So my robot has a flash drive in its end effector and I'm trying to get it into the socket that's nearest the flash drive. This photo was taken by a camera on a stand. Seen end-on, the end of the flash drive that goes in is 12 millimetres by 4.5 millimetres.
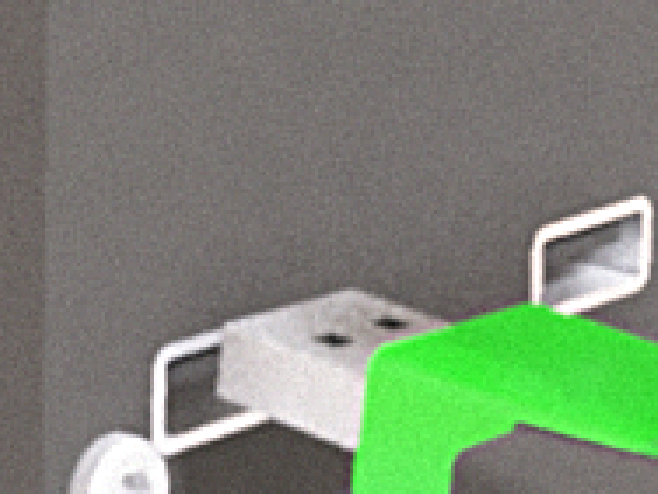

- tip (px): [284, 341]
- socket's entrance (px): [231, 378]
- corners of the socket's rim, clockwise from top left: [163, 360], [297, 317], [295, 396], [162, 442]
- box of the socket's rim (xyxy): [162, 317, 297, 442]
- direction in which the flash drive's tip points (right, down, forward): [-0.76, -0.20, 0.62]
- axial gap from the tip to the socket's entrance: 0.40 cm
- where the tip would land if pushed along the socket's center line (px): [233, 328]
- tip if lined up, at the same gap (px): [282, 391]

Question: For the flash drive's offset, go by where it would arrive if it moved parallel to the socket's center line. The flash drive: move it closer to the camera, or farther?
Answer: Farther

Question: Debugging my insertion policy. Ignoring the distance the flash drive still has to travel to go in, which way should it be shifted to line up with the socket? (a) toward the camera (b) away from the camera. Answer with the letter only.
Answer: b

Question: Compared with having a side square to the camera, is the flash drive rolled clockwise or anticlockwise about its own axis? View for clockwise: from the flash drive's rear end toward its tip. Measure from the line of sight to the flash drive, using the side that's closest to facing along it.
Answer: anticlockwise

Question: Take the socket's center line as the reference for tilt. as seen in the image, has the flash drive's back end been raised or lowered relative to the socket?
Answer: it's been lowered.
